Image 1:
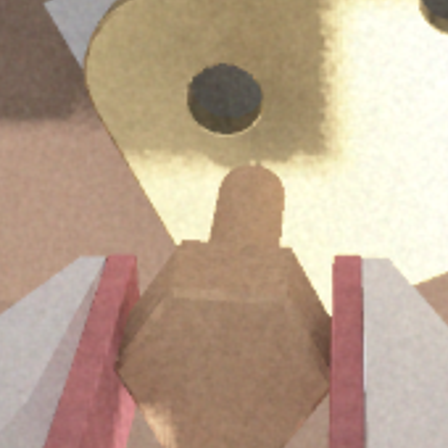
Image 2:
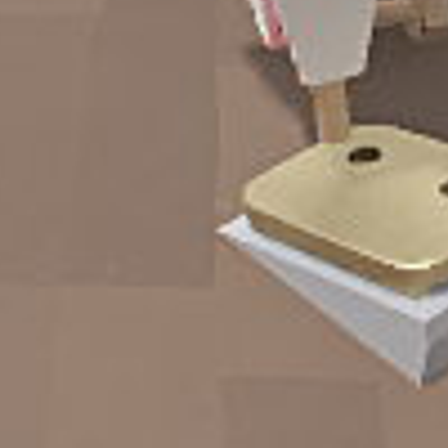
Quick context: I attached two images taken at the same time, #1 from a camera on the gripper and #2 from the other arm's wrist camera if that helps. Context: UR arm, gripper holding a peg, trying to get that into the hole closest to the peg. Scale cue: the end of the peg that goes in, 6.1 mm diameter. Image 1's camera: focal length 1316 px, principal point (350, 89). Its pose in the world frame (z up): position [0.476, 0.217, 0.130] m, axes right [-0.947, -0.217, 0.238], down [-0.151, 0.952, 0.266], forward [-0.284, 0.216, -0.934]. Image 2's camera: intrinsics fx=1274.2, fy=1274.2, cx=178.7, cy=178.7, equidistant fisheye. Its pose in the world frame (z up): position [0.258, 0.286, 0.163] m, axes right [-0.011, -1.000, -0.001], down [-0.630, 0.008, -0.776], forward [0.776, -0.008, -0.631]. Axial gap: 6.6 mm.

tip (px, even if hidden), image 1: (252, 191)
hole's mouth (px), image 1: (224, 100)
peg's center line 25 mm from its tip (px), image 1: (229, 345)
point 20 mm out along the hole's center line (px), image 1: (200, 198)
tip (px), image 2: (335, 138)
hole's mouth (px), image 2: (364, 154)
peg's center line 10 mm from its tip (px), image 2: (328, 90)
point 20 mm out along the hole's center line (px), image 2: (352, 60)
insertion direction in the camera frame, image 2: [0.17, 0.88, 0.44]
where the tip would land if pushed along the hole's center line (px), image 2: (339, 169)
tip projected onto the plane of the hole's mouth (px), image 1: (257, 160)
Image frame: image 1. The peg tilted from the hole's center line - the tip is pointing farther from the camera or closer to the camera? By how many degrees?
0°
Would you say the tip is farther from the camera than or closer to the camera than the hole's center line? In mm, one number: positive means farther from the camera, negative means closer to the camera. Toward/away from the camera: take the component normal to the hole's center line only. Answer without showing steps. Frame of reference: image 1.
+5.5
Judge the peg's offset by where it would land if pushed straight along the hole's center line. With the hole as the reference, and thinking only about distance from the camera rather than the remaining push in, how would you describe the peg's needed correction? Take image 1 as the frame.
Closer to the camera
